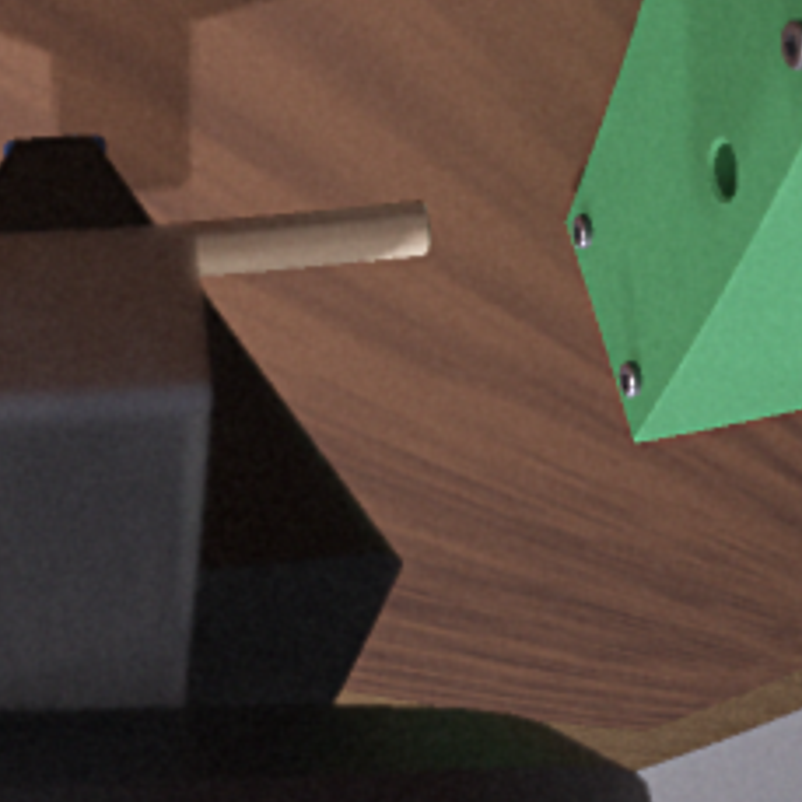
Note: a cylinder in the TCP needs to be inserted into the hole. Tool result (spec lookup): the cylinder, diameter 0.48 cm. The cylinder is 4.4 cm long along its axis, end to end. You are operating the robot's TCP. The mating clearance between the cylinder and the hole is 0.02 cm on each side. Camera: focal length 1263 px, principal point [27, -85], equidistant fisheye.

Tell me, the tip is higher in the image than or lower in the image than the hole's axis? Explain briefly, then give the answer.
Tip at [425, 226], hole at [722, 170]
Gap along the axis ≈ 30.0 mm
Pushed straight in, it lands at [727, 188]
Its miss has a component of 18.4 px toward the bottom of the picture
Scale that way ≈ 10.7 px/mm
Offset = 18.4 / 10.7 = 1.7 mm
So: lower

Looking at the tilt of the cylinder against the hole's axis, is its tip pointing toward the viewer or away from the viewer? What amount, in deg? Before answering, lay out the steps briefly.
If it were straight, the cylinder would be seen about 76° from end-on
It's seen about 79° from end-on
Its rear end leans 79 - 76 = 3° away from the viewer, so its tip points toward the viewer
So: toward, 3°

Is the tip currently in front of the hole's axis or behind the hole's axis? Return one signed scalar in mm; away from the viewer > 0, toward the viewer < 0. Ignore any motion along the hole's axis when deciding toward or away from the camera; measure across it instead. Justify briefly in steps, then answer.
Tip at [425, 226], hole at [722, 170]
Gap along the axis ≈ 30.0 mm
Pushed straight in, it lands at [727, 188]
Its miss has a component of 3.2 px toward the viewer
Scale that way ≈ 4.8 px/mm
Offset = 3.2 / 4.8 = 0.7 mm
So: -0.7
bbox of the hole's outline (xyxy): [710, 143, 735, 198]
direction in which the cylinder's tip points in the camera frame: [0.99, -0.09, -0.11]
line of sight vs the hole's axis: 62°
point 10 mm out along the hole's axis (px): [628, 183]
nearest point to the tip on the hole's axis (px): [422, 207]
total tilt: 3°
